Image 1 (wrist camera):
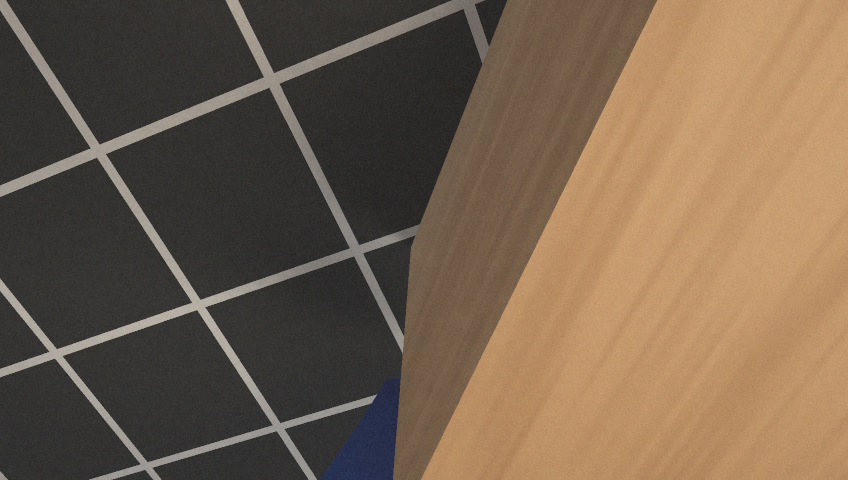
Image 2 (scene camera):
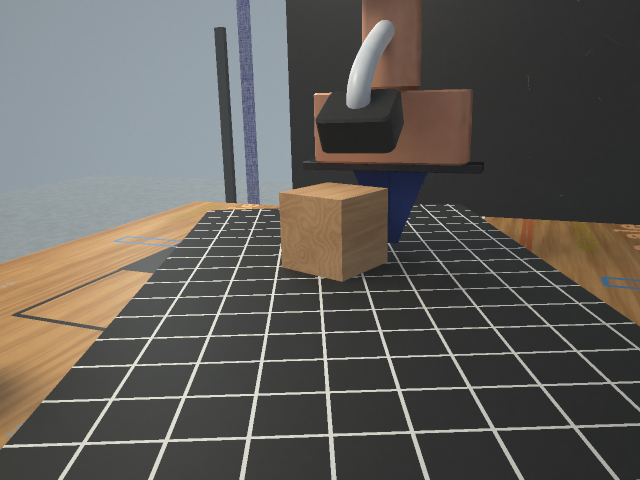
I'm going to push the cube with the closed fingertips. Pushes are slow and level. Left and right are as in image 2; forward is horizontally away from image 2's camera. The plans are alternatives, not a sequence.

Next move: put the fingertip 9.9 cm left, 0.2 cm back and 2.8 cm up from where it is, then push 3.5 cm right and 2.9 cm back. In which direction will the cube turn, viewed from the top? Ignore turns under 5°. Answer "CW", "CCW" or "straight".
CCW

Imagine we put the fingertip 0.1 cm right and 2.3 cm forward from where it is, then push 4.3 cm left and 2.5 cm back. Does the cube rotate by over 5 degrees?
Yes.

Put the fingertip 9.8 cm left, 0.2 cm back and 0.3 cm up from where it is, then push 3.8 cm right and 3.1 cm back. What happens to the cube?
It slides, and turns counterclockwise by about 40° (seen from above).

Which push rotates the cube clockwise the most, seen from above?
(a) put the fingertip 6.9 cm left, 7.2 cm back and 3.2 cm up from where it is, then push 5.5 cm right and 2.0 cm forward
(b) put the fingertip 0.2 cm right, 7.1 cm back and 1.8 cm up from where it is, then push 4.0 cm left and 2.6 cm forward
(b)

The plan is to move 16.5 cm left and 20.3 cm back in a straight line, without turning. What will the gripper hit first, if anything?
The cube

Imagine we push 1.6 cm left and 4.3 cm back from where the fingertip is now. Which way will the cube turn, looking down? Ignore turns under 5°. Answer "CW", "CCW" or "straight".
CW

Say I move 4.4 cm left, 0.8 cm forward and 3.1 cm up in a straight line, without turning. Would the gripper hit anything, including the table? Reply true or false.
true

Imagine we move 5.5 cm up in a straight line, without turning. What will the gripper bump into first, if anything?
Nothing
